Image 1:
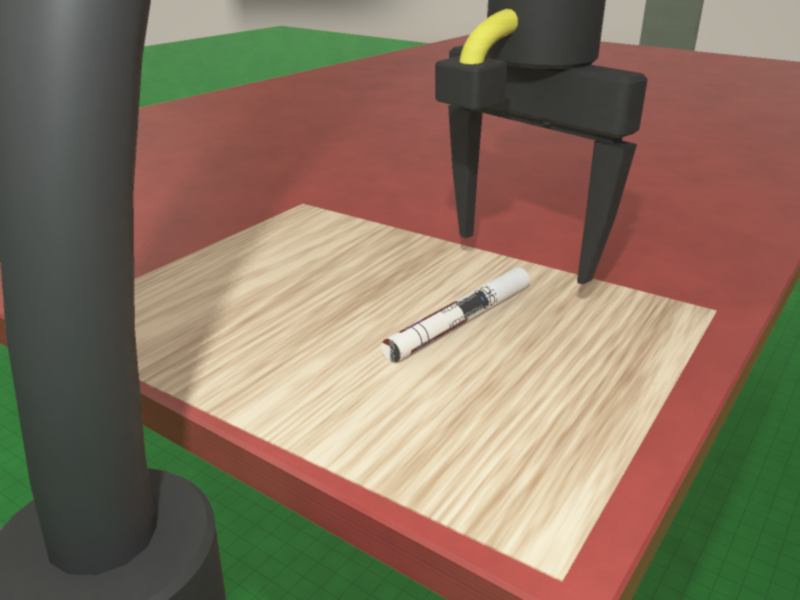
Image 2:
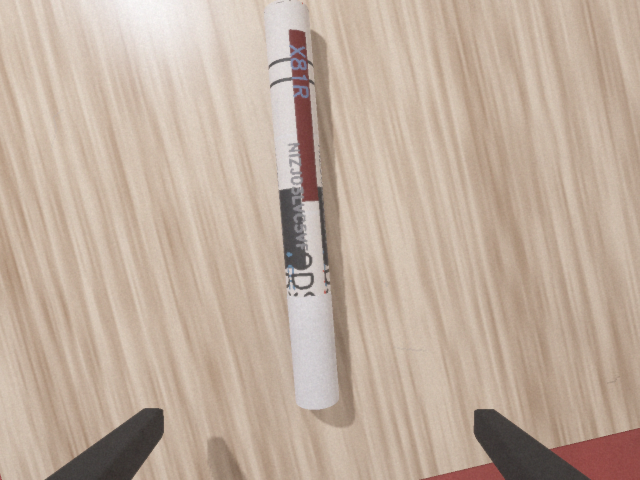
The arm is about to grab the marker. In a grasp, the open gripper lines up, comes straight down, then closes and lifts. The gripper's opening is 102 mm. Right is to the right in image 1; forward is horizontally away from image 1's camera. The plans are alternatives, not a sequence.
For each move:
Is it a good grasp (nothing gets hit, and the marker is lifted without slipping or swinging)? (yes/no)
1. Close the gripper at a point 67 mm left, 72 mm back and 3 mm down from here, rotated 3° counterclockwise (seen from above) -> no
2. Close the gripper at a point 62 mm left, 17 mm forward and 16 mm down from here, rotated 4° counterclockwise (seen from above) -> no
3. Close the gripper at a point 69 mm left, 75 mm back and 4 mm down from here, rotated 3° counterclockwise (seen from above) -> no
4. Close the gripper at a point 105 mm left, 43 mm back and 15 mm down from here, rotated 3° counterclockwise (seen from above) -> no
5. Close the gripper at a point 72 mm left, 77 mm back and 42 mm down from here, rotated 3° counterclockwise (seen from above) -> no
